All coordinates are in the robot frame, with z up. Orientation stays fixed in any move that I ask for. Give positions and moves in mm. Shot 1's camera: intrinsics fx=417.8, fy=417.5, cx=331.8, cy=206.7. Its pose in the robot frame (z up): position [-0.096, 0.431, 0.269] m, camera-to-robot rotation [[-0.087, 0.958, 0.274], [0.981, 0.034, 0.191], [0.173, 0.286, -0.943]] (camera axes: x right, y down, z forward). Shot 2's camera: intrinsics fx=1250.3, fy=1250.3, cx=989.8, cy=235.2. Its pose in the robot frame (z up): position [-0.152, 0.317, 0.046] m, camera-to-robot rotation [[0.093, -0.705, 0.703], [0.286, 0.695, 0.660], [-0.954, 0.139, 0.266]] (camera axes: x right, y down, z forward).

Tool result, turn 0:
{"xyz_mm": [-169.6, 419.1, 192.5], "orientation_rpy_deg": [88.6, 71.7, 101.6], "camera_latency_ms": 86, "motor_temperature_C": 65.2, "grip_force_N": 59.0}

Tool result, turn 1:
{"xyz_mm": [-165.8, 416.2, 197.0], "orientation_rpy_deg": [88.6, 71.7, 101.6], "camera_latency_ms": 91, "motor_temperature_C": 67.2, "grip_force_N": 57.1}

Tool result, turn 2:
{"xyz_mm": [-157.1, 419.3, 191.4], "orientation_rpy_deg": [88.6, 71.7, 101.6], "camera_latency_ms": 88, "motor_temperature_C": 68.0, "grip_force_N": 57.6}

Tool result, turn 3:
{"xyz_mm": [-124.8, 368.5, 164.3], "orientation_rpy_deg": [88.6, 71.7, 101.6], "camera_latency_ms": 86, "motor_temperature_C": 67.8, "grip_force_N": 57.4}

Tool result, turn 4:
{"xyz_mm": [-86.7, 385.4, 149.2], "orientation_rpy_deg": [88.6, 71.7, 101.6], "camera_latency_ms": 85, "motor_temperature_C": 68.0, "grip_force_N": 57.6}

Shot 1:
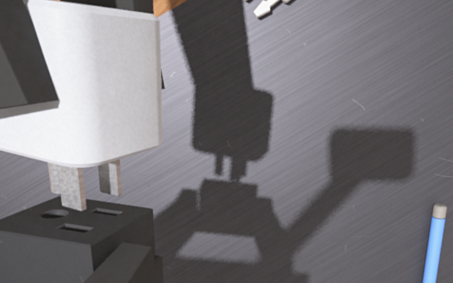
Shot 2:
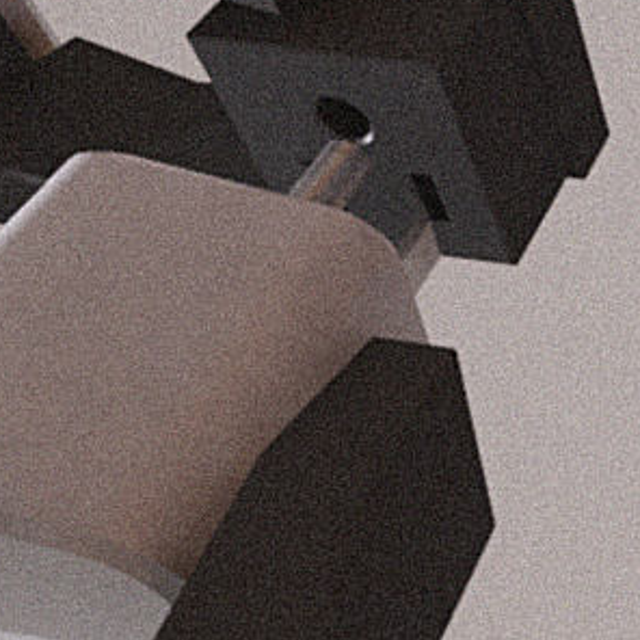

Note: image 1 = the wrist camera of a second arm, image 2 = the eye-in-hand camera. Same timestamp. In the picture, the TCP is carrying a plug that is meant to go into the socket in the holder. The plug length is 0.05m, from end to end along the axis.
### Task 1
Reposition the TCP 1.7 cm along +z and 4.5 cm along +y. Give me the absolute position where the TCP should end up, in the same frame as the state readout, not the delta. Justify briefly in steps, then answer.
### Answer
Now at [-86.7, 385.4, 149.2]
Move by [0.0, 45.0, 17.0]
x: -86.7 + 0.0 = -86.7
y: 385.4 + 45.0 = 430.4
z: 149.2 + 17.0 = 166.2
Answer: [-86.7, 430.4, 166.2]

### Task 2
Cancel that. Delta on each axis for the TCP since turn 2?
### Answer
[70.4, -33.9, -42.2]

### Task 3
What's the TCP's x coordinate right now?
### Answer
-86.7

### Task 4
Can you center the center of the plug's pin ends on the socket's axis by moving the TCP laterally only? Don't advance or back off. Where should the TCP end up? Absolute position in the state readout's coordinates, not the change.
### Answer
[-86.5, 384.9, 152.4]
